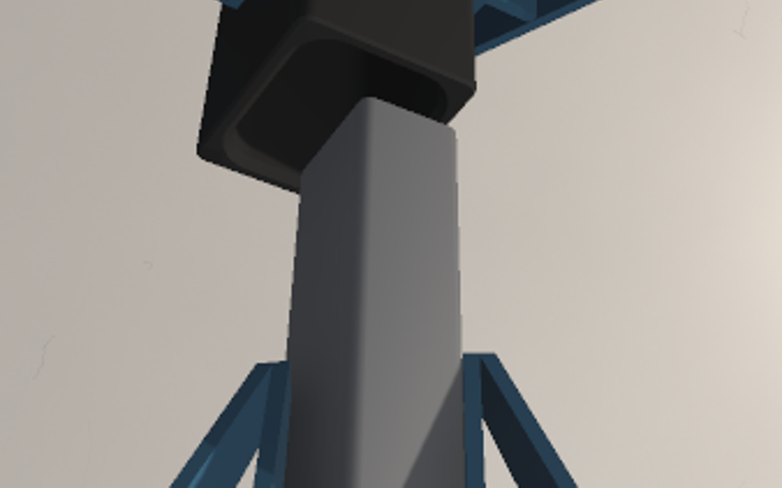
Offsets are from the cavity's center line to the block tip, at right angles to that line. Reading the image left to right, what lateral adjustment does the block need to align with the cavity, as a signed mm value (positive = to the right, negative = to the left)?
-5.1 mm
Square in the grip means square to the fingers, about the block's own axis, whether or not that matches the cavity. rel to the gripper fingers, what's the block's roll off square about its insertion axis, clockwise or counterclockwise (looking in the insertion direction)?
clockwise
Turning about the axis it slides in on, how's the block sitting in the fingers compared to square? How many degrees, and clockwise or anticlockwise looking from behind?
31 degrees clockwise
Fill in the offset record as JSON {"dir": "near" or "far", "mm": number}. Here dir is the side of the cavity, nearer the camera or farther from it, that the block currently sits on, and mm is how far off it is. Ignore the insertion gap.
{"dir": "far", "mm": 1.6}
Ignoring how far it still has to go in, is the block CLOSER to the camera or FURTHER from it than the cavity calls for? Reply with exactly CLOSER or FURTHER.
FURTHER
